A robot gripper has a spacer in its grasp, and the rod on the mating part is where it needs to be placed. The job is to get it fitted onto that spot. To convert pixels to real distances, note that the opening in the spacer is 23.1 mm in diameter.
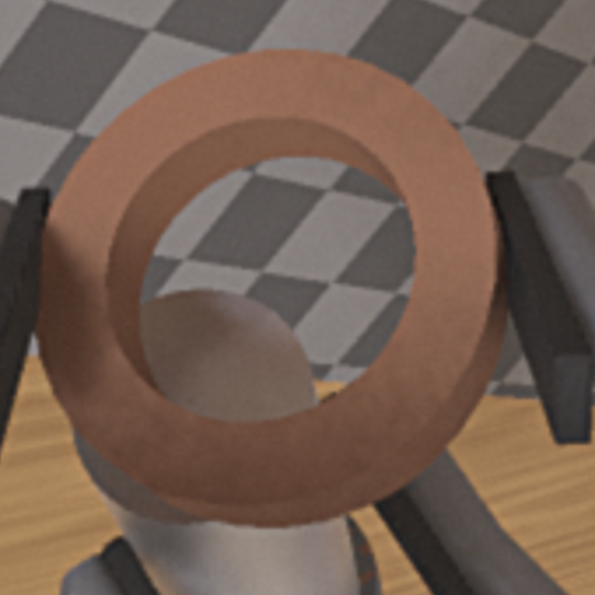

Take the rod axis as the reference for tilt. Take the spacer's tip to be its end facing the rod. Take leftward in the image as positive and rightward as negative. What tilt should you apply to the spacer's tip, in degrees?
10°
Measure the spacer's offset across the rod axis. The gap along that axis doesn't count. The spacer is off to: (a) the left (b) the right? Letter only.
b
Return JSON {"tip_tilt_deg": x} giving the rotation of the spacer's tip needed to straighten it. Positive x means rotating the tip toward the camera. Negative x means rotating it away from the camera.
{"tip_tilt_deg": 2}
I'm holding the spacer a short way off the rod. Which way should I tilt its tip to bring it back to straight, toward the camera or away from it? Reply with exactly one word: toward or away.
toward
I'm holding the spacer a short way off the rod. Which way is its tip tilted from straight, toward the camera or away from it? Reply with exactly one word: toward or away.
away
